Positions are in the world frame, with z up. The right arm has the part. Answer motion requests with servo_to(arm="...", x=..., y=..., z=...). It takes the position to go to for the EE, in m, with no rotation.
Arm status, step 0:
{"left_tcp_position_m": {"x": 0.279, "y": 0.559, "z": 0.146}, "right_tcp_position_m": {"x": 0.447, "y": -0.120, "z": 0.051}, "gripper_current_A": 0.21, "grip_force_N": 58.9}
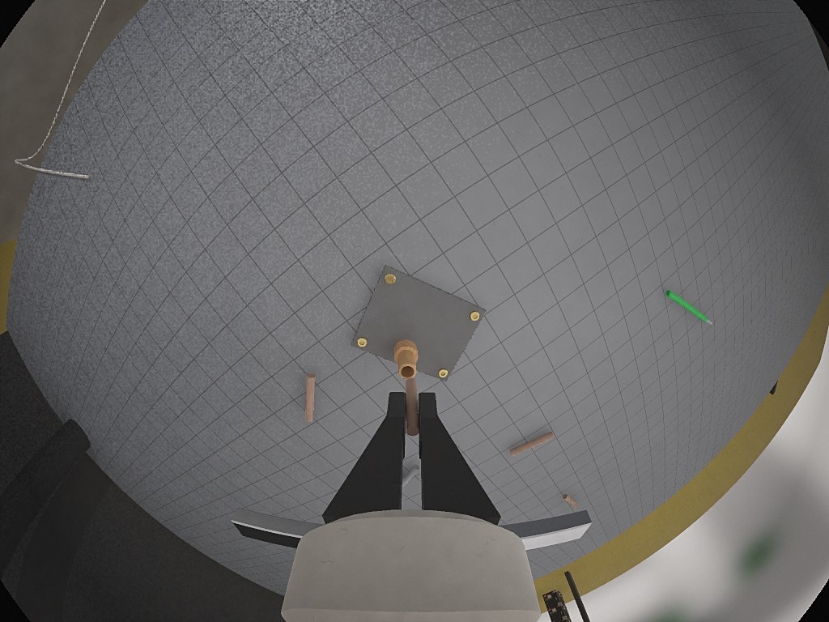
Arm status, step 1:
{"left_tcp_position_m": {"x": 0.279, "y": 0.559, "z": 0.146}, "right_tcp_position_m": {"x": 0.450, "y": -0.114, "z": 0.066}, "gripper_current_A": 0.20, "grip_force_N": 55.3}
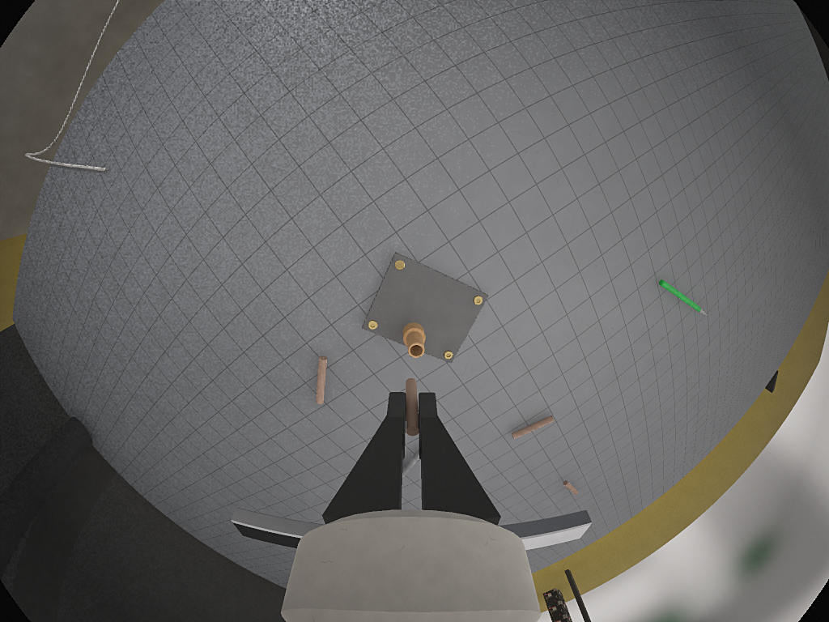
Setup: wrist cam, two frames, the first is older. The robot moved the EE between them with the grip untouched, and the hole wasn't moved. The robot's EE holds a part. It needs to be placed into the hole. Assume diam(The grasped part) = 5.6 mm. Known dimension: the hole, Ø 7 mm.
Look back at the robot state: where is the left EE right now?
{"x": 0.279, "y": 0.559, "z": 0.146}
